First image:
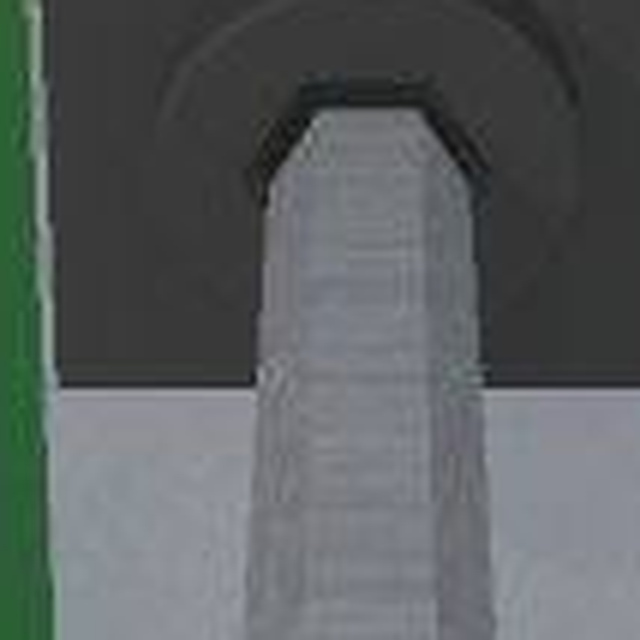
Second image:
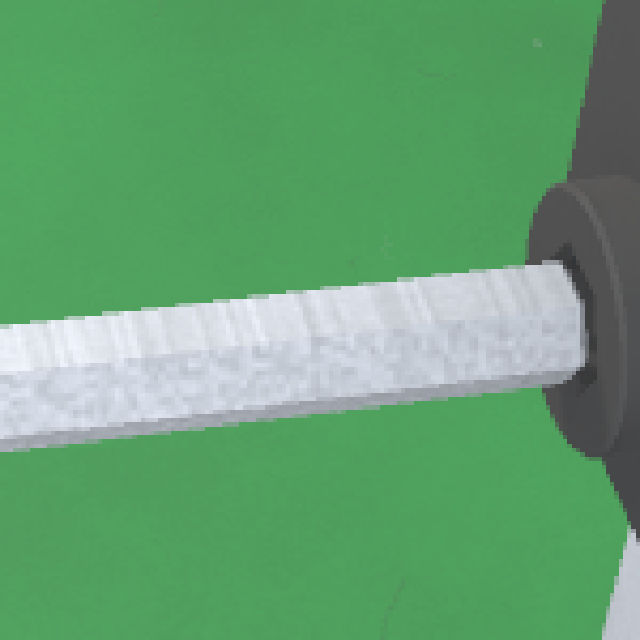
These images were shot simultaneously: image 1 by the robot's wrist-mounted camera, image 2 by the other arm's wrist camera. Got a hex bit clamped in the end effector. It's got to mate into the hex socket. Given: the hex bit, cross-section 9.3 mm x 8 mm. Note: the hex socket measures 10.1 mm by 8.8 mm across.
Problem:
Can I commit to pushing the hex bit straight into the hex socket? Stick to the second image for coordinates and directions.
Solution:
Yes. It's lined up and straight, so push it straight in.

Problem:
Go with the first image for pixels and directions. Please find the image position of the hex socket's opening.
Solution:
(367, 178)

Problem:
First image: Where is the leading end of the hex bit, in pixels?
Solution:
(369, 180)

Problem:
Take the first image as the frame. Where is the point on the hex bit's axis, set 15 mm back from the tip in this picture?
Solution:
(369, 385)

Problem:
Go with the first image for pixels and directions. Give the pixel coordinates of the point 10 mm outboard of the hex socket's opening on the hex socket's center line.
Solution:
(367, 309)

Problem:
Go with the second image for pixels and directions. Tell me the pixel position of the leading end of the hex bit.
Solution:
(568, 322)

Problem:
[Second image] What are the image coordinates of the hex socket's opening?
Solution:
(570, 321)

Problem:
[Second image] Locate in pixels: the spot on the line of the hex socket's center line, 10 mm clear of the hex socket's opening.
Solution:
(438, 337)

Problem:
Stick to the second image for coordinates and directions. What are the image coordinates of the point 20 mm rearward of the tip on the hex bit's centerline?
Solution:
(302, 354)

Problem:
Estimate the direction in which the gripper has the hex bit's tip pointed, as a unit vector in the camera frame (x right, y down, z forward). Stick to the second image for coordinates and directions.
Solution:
[0.99, -0.12, 0.12]

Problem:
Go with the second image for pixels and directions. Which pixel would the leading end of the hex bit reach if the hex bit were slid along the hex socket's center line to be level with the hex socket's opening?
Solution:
(570, 321)

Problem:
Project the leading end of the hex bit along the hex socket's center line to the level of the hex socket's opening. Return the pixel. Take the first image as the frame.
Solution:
(369, 178)
